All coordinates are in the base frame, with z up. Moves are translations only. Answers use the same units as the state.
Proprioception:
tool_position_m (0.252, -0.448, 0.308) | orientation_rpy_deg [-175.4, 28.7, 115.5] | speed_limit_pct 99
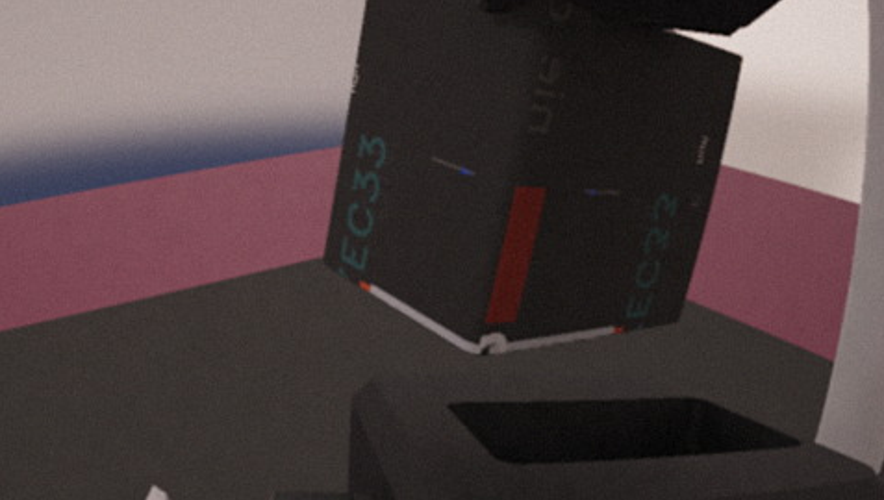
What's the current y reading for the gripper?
-0.448
